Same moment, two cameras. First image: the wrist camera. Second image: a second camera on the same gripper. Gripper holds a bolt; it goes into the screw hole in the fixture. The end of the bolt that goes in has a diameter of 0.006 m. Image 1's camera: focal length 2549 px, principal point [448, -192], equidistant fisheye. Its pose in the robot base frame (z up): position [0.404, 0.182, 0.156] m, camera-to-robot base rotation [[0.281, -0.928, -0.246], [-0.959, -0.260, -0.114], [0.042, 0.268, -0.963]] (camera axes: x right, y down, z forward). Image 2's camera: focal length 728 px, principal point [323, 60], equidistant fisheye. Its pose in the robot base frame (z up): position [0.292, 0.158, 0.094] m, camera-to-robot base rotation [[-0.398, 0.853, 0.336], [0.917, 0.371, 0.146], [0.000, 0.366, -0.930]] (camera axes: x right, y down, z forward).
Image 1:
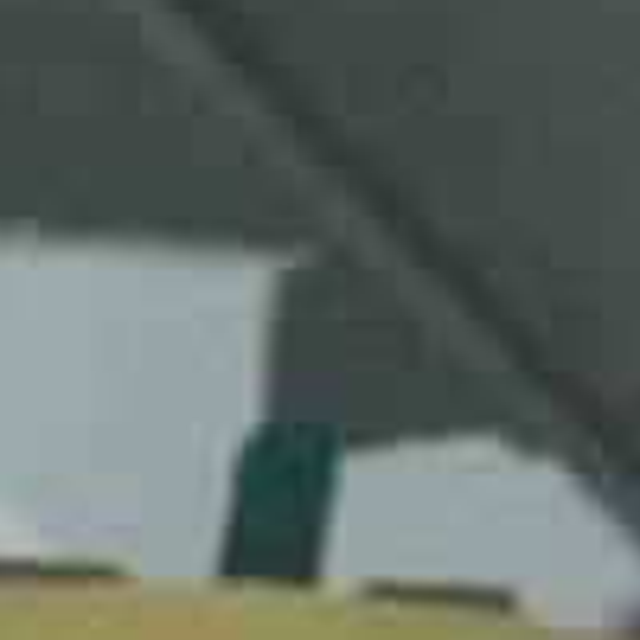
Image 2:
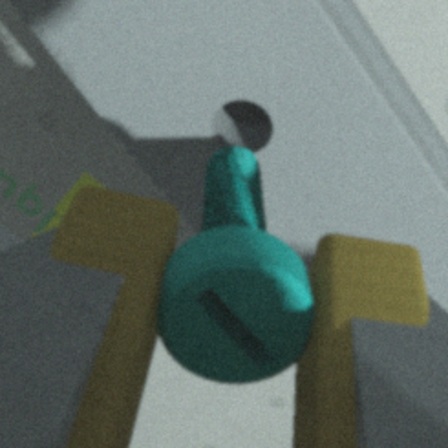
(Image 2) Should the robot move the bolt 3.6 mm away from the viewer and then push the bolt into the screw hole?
Not yet. That move goes the wrong way. Swing the bolt's tail end 5° to the left and 8° away from the viewer, pivoting on its tip. Shift the bolt 3.6 mm toward the viewer. Then push it straight in.
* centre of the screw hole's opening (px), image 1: [286, 479]
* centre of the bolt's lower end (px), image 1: [290, 454]
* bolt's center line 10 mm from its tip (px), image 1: [270, 565]
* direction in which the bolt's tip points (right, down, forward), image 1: [0.06, -0.39, 0.92]
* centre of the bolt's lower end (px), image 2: [233, 170]
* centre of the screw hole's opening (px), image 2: [242, 127]
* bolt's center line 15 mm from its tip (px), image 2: [234, 237]
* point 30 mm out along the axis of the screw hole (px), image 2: [202, 312]
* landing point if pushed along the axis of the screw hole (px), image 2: [236, 156]
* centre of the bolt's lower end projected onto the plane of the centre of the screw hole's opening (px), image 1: [291, 427]
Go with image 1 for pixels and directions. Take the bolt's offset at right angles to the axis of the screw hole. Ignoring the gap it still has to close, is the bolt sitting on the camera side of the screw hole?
Yes
